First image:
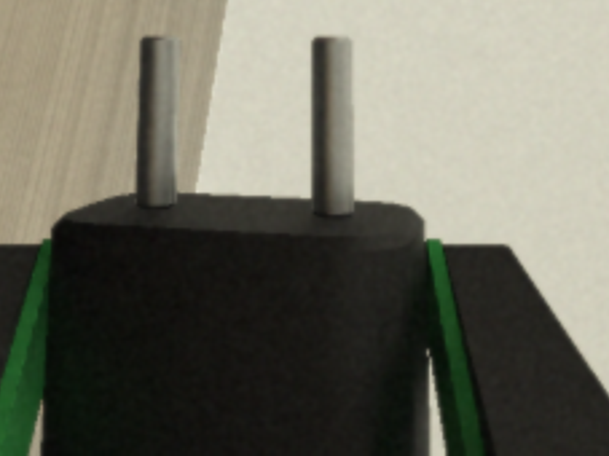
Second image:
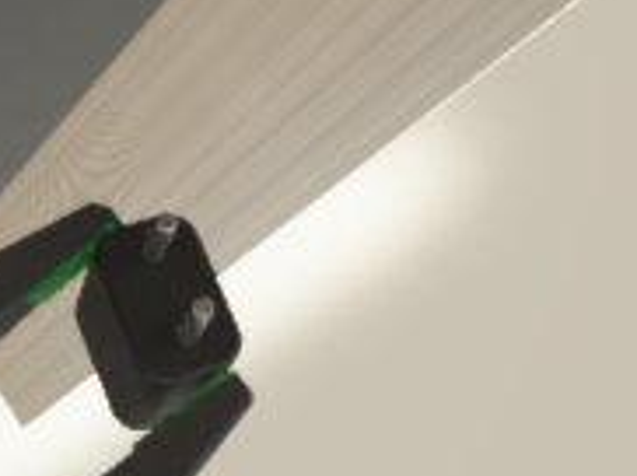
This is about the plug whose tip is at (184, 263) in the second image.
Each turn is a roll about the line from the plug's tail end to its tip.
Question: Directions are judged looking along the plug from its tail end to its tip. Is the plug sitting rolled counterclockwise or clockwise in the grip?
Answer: counterclockwise
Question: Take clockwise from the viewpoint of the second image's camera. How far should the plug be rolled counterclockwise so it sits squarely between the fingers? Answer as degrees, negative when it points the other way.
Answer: +15
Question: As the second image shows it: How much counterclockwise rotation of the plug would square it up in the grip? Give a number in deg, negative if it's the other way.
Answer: +15
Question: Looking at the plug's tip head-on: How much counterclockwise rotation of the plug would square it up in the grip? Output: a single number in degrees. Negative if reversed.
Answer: +15
